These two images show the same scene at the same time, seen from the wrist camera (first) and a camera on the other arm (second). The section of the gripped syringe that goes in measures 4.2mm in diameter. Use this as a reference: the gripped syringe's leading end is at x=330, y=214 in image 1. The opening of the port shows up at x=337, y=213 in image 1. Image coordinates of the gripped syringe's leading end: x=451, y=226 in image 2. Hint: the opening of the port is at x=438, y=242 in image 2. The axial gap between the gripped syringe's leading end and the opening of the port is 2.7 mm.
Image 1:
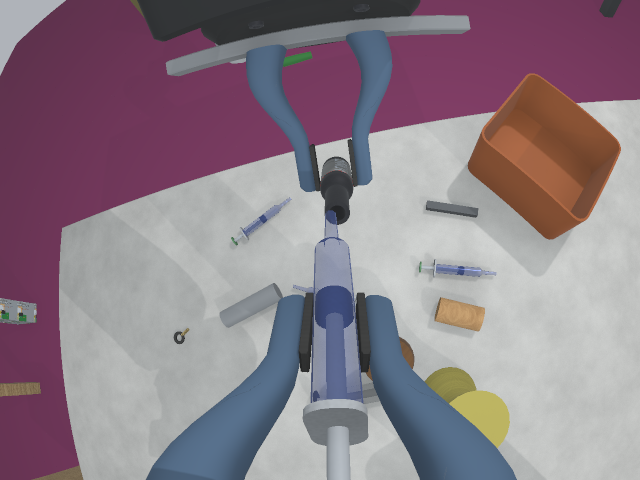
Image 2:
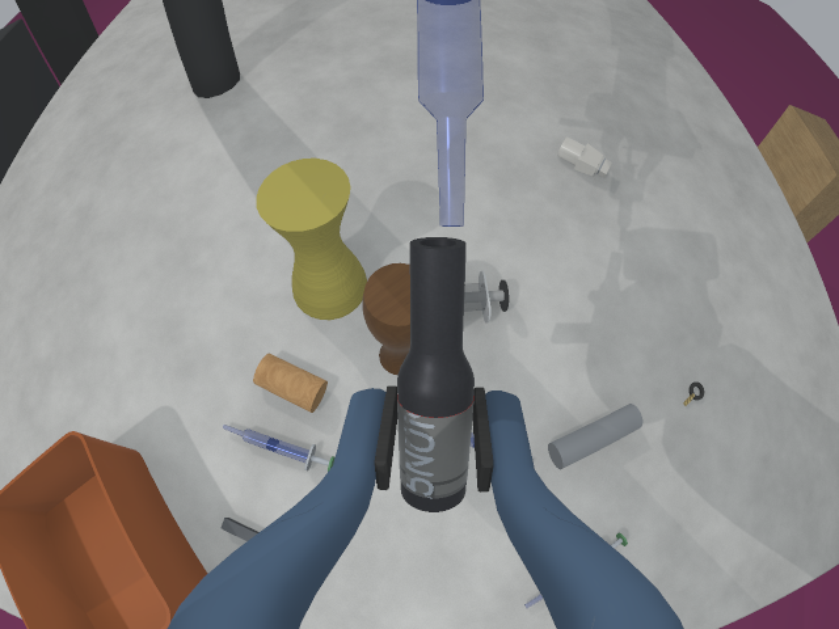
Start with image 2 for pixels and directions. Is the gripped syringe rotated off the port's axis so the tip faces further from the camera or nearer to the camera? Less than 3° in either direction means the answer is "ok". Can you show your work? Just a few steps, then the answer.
If it were straight, the gripped syringe would be seen about 80° from end-on
It's seen about 87° from end-on
Its tail end leans 87 - 80 = 7° further from the camera, so its tip points nearer to the camera
Answer: Nearer

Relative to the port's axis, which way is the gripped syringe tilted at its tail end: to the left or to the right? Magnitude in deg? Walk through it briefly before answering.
Tip at x=451, y=226
30 mm back along its center line: x=449, y=28
If it were straight, that would be at x=453, y=19
The difference has a component of 3.5 px to the left
At about 7.05 px/mm, that's 3.5 / 7.05 = 0.5 mm
Its tail end leans asin(0.5 / 30) = 1° that way, so its tip points to the right
Answer: 1° left

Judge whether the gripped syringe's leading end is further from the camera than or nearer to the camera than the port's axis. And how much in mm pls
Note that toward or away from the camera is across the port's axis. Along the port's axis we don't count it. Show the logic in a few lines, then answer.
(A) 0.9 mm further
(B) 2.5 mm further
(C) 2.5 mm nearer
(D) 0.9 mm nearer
Image 2: tip at x=451, y=226, port at x=438, y=242
Image 1: tip at x=330, y=214, port at x=337, y=213
Let g be the gap along the axis, d the offset away from image 2's camera, and s the offset to the right in image 2
s ≈ 2.0 mm
In image 2 it looks 2.5 mm out along the axis: 0.98 g + 0.22 d = 2.5
In image 1 it looks 0.5 mm out along the axis: 0.41 g + 0.91 d + 0.09 s = 0.5
Solving: g = 2.8 mm, d = -0.9 mm
Answer: D
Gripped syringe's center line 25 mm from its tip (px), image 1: x=332, y=266
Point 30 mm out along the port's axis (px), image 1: x=337, y=263
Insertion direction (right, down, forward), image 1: [0.04, -0.48, 0.88]
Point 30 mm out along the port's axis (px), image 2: x=439, y=39
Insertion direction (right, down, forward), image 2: [0.00, 0.93, 0.38]
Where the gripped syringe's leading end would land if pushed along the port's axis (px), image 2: x=451, y=244
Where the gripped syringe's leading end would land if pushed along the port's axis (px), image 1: x=330, y=211

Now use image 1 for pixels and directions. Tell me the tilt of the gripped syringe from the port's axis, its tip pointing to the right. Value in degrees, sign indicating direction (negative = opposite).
-2

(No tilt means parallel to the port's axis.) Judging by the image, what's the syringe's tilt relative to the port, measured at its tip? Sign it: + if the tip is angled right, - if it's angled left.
-2°
